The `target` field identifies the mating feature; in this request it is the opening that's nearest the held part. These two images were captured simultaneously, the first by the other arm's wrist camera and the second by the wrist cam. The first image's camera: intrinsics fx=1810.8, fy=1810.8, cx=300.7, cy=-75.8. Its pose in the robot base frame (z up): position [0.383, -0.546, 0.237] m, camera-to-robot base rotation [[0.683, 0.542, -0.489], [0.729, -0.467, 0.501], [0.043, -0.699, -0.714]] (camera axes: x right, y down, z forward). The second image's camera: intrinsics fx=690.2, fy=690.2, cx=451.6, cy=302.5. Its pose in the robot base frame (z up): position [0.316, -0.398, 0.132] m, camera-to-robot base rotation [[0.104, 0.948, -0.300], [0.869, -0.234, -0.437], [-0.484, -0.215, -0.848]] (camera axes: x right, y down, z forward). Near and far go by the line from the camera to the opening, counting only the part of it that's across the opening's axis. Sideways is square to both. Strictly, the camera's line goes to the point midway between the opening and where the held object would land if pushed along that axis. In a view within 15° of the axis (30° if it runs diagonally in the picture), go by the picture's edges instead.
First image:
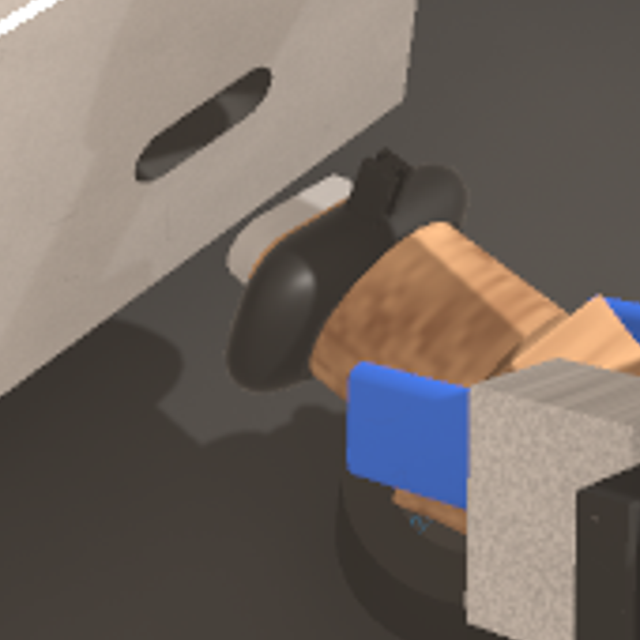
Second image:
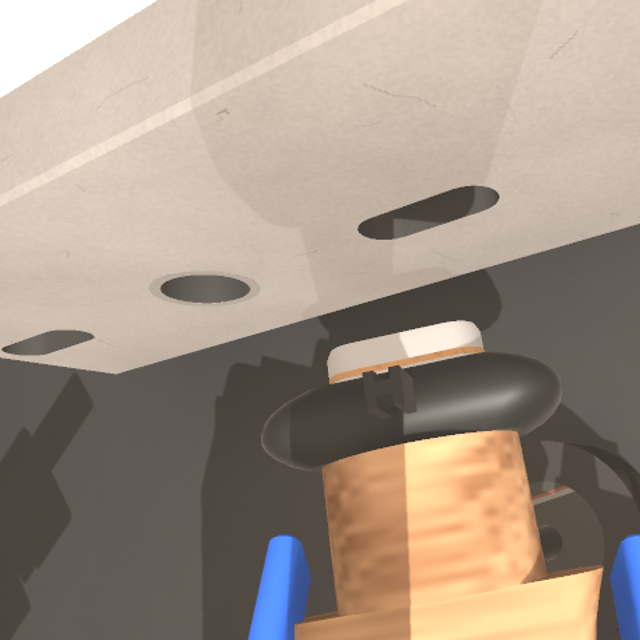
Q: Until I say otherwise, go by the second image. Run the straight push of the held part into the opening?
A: Not yet. Swing the held part's back end 4 degrees to the left and 2 degrees further from the camera, pivoting on its tip. Roll it 20 degrees anticlockwise, as seen from its back end. Move the held part 5.5 mm to the right and 0.9 mm further from the camera. Then slide it straight in.
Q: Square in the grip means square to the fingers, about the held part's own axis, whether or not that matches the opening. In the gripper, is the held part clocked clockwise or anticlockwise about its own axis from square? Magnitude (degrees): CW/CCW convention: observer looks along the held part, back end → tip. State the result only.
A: 9 degrees anticlockwise
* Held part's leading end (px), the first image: x=284, y=220
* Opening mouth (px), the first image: x=204, y=124
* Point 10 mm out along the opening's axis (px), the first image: x=254, y=169
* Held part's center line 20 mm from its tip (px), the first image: x=405, y=316
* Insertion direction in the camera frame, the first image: [-0.68, -0.54, 0.49]
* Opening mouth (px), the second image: x=426, y=214
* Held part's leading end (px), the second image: x=402, y=340
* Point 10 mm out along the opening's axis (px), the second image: x=432, y=273
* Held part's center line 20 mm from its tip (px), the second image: x=424, y=477
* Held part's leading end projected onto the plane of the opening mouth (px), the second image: x=391, y=215
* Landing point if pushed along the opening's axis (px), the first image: x=180, y=125
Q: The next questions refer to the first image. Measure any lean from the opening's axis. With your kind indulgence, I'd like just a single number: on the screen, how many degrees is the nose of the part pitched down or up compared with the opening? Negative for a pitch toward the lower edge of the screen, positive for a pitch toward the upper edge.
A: -4°
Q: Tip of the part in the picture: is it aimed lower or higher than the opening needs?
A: lower
